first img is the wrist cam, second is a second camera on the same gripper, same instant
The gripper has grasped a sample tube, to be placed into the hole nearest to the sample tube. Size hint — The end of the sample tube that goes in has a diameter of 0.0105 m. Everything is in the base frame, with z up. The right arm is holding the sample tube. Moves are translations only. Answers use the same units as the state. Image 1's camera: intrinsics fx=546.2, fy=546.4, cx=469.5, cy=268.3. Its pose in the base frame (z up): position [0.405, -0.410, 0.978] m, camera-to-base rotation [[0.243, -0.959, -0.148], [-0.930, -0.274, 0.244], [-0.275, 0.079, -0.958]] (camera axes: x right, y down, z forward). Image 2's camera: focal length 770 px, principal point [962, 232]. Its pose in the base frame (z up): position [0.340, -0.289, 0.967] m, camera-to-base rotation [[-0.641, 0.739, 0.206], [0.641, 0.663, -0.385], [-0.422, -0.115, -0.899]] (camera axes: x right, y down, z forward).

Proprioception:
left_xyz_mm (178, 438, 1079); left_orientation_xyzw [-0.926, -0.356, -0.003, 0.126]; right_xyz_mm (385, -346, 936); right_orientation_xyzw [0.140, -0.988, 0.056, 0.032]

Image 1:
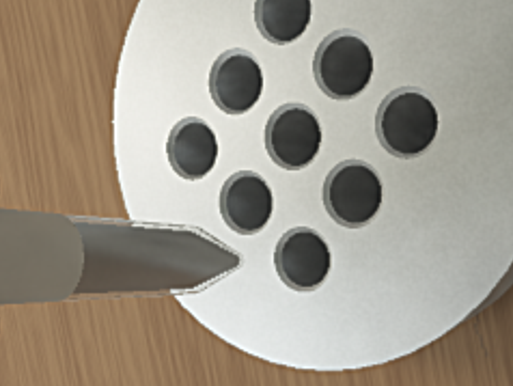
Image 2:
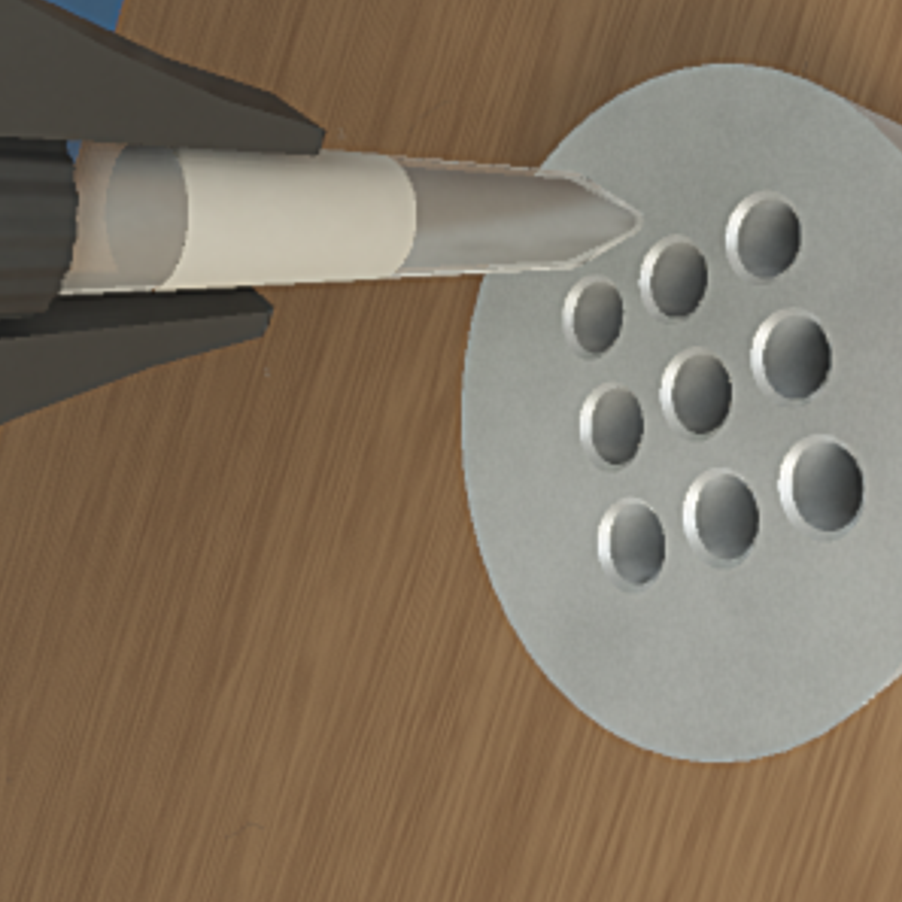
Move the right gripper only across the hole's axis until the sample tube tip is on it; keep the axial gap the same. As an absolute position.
(384, -345, 936)

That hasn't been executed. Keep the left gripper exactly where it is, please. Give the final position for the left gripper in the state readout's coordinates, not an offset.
(178, 438, 1079)
